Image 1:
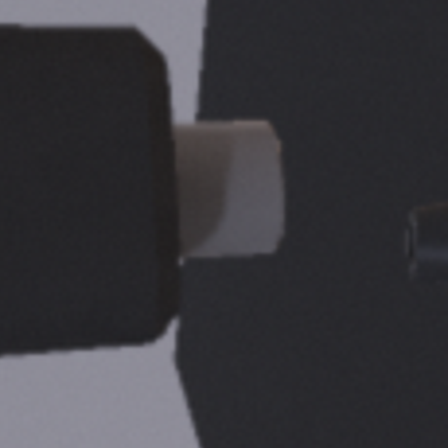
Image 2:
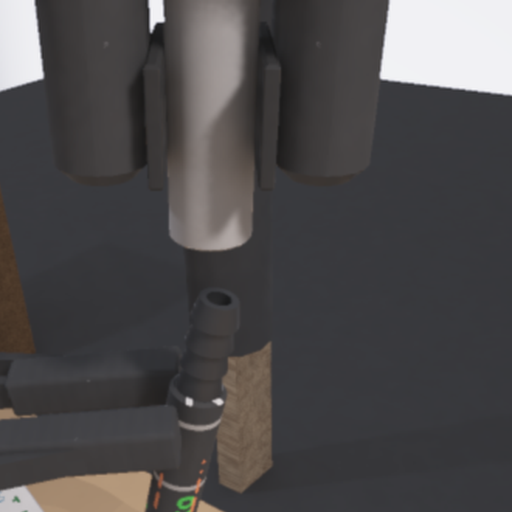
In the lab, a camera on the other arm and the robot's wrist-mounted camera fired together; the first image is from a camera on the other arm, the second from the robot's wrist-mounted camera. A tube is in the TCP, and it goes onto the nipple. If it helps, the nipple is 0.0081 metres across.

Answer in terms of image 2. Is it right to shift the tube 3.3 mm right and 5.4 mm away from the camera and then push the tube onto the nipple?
No. Tilt the tube's back end 11° right, pivoting on its leading end. Then make that move, and guide it straight on.

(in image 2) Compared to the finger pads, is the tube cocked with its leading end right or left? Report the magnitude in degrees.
0°
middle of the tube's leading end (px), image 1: (270,187)
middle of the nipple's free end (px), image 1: (412,243)
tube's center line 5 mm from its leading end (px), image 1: (212,189)
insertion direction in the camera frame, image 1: [0.98, -0.01, 0.20]
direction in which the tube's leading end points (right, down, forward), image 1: [0.92, -0.06, 0.38]
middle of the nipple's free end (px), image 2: (219,298)
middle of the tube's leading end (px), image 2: (210,234)
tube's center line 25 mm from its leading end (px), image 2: (211,38)
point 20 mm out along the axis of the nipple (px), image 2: (247,176)
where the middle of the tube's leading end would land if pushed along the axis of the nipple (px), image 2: (194,311)
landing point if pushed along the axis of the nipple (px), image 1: (417,187)
